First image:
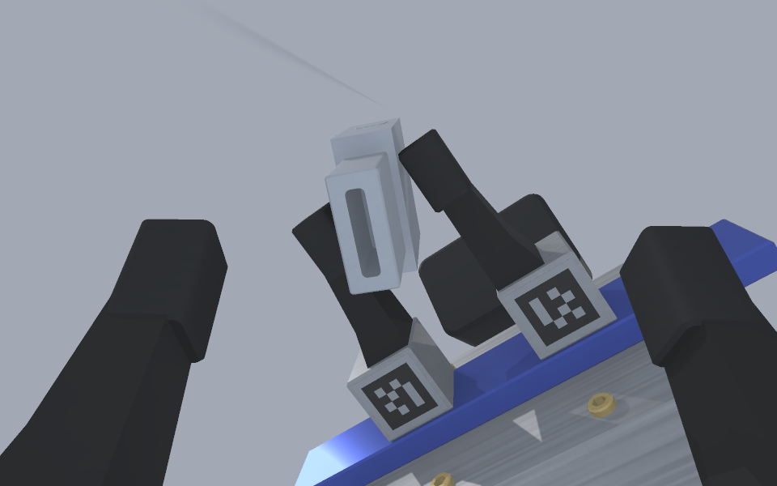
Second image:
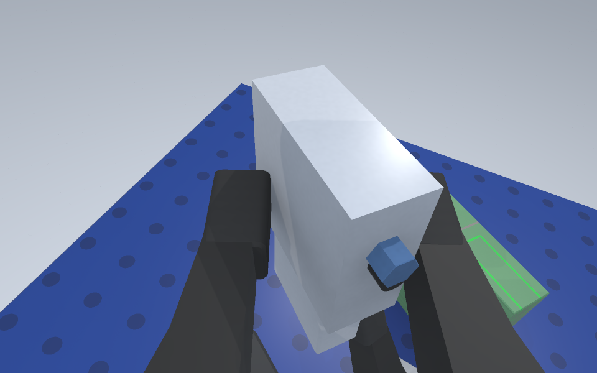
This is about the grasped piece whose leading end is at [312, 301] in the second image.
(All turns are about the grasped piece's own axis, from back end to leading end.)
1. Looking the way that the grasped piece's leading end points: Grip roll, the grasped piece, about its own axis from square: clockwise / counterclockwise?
counterclockwise

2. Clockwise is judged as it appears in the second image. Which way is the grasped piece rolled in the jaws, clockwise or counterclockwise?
counterclockwise

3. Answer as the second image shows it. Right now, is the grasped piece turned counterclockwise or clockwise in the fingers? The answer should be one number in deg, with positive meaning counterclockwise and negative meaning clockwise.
+25
